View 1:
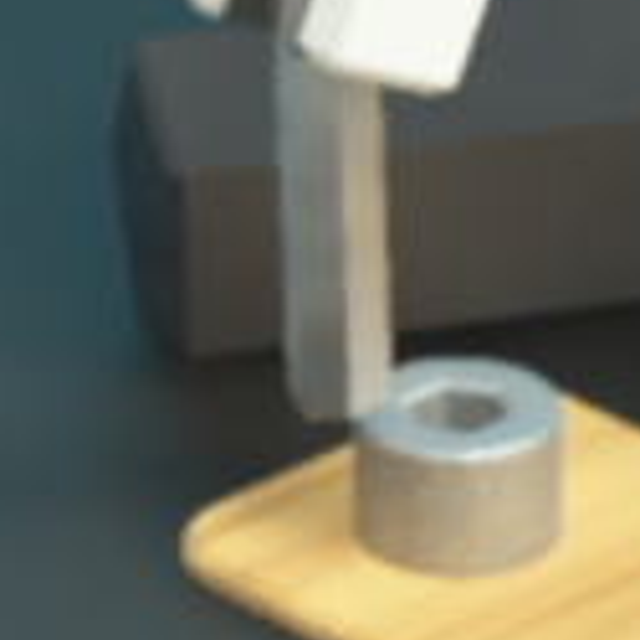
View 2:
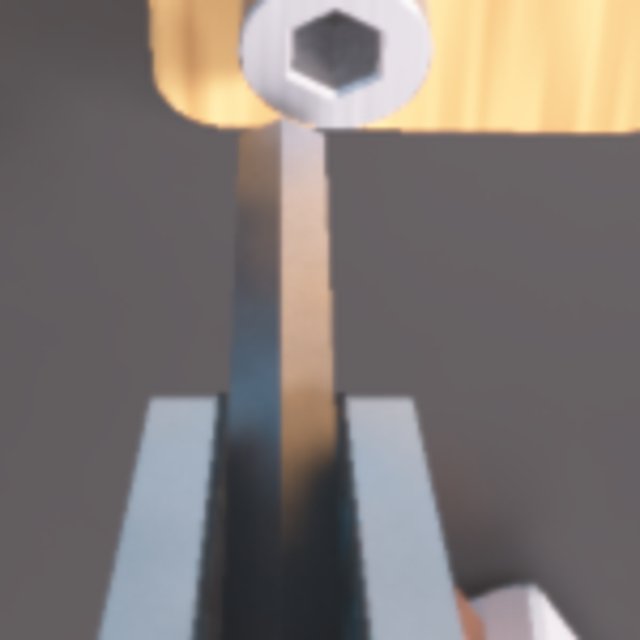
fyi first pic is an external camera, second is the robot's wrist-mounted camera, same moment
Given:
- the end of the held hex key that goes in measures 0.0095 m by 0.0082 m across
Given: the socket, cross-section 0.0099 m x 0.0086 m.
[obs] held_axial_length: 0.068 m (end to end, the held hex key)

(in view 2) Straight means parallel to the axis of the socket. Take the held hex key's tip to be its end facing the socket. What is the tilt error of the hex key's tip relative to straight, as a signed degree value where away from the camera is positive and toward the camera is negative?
-3°
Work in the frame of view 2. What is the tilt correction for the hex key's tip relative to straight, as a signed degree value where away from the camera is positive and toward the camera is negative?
+3°
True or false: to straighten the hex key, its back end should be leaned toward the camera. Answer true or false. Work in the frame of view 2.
true
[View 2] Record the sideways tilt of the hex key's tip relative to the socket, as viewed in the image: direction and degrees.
Left, 2°
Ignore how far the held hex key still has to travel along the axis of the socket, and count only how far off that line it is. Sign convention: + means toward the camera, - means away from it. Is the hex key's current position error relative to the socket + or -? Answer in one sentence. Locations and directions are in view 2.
The error is -.
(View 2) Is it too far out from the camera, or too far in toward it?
Too far out from the camera, 10 mm.
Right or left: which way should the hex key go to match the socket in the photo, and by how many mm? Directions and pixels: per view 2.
Right, 5 mm
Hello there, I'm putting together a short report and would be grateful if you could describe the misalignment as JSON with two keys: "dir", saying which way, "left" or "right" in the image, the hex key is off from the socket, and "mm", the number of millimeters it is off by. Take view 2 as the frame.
{"dir": "left", "mm": 5}
